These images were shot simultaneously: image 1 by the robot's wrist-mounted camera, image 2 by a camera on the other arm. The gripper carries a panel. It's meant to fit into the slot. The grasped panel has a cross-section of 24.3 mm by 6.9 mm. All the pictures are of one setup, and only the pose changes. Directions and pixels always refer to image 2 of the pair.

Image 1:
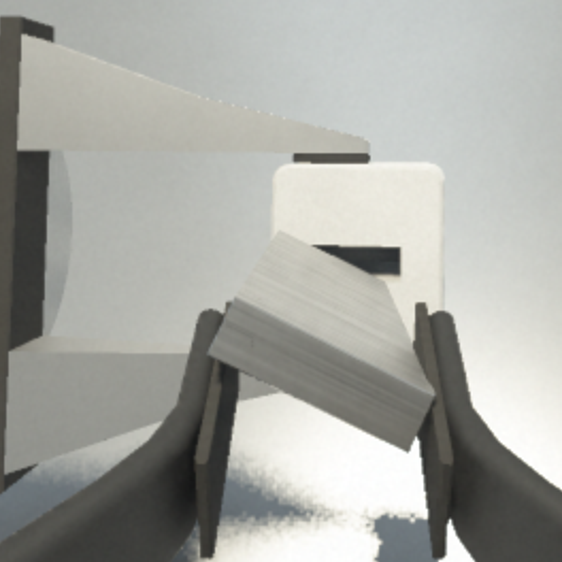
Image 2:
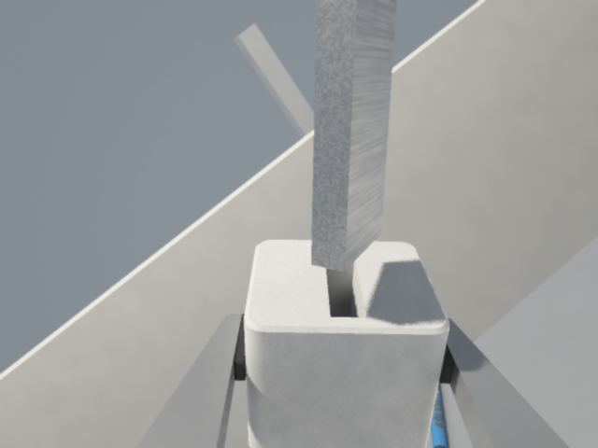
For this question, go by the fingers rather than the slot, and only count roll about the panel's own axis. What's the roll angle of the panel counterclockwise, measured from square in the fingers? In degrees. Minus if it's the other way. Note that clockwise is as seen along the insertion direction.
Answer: -25
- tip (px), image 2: (349, 248)
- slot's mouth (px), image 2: (343, 283)
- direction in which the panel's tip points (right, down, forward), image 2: [-0.01, 0.95, 0.30]
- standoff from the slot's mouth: 10 mm

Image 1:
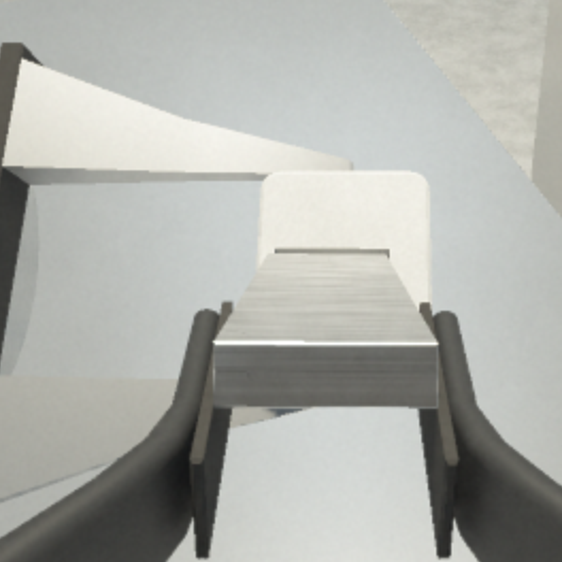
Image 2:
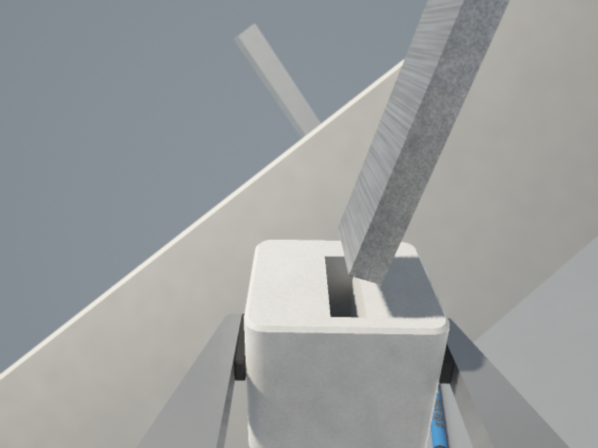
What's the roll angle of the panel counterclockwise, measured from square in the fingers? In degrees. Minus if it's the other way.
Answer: 0
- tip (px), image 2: (357, 254)
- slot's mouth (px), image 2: (343, 283)
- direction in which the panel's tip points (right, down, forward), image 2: [-0.32, 0.88, 0.34]
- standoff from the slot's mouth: 8 mm

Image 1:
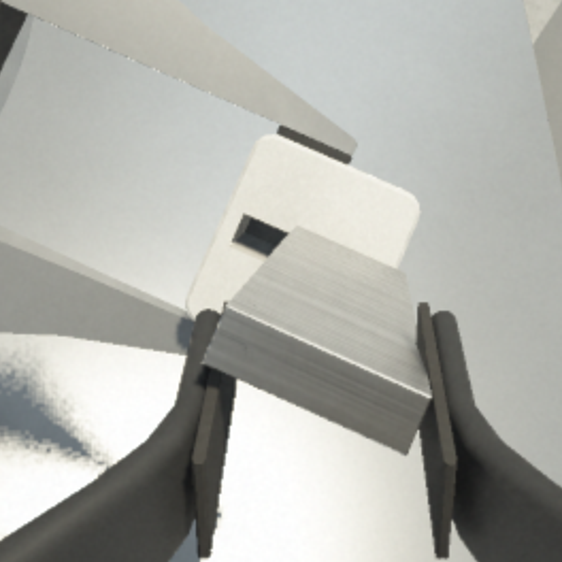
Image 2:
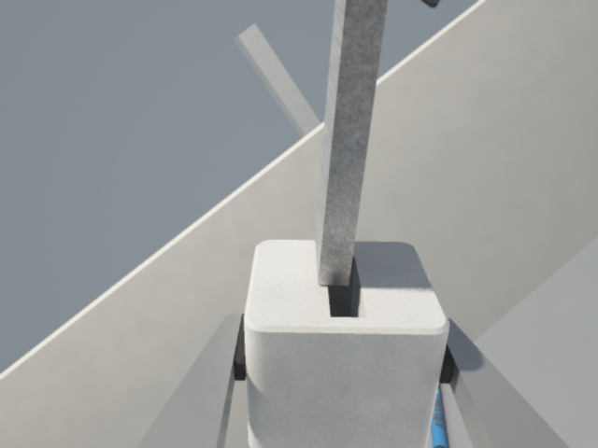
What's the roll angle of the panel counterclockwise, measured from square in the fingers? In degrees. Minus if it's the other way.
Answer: -23
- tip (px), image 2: (329, 256)
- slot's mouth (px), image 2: (343, 283)
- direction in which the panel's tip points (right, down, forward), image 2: [-0.06, 0.88, 0.48]
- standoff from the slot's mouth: 1 mm

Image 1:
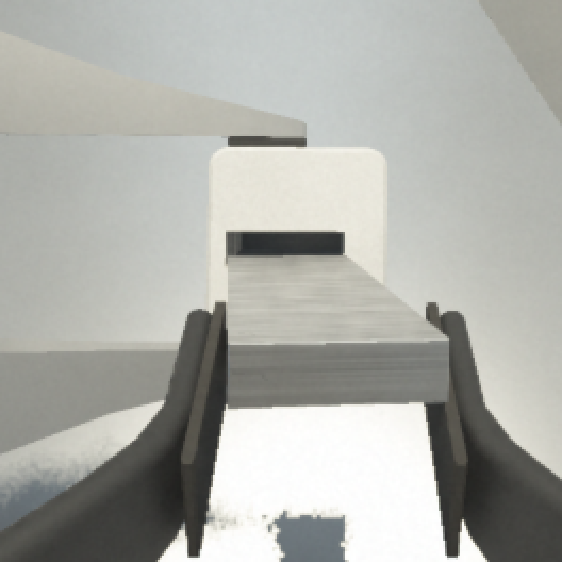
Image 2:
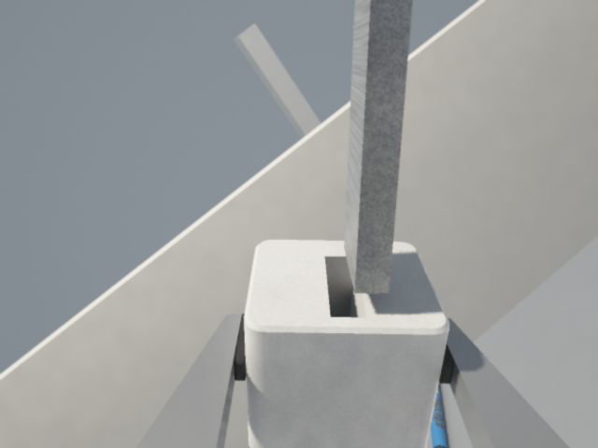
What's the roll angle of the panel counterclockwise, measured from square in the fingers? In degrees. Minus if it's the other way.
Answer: 0
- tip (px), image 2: (364, 269)
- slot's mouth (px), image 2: (343, 283)
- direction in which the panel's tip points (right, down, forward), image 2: [-0.01, 0.94, 0.33]
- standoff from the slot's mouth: 3 mm

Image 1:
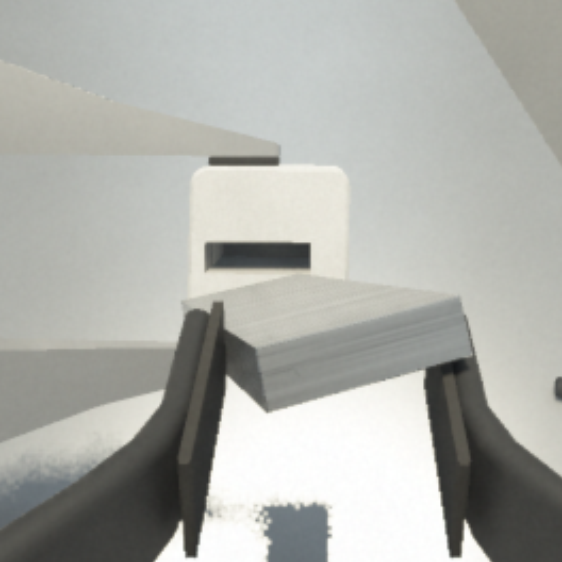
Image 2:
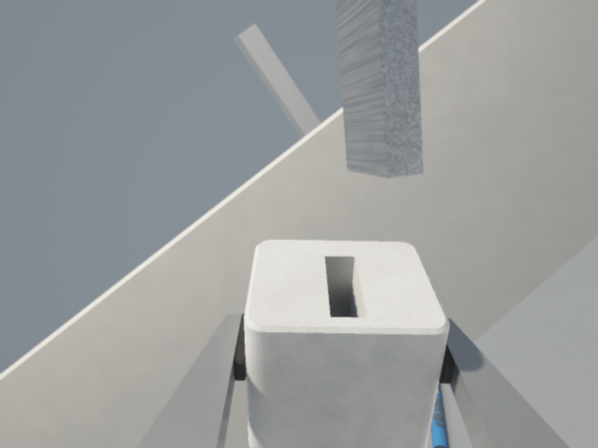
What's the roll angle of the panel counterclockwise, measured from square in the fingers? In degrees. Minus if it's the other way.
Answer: 12
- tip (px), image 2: (380, 172)
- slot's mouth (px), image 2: (343, 283)
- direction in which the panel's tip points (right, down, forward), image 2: [0.09, 0.98, 0.19]
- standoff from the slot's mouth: 27 mm
